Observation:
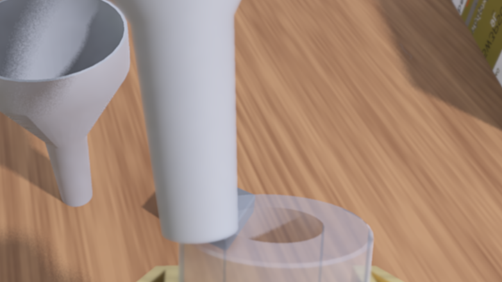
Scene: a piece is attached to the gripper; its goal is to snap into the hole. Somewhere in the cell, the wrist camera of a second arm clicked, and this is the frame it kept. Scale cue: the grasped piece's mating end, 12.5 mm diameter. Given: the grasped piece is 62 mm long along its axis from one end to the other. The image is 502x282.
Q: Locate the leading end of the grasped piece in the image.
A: (199, 229)

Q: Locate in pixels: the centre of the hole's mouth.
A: (273, 223)

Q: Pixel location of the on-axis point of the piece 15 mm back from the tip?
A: (190, 116)

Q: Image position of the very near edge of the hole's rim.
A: (276, 243)

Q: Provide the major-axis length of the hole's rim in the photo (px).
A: 99

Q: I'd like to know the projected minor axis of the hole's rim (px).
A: 36

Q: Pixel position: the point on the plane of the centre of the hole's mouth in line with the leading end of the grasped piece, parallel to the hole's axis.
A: (199, 234)

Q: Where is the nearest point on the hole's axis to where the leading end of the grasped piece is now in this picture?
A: (274, 219)

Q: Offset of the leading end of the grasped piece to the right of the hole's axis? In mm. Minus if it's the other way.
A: -9.9

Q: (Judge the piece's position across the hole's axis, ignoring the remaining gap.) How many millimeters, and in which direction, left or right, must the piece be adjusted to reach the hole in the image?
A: 9.9 mm, right

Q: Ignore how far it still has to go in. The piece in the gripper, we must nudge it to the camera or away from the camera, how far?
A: Away from the camera, 4.7 mm.

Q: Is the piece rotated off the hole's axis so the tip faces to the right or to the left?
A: Right

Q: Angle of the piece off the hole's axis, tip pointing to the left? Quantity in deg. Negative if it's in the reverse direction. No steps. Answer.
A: -5
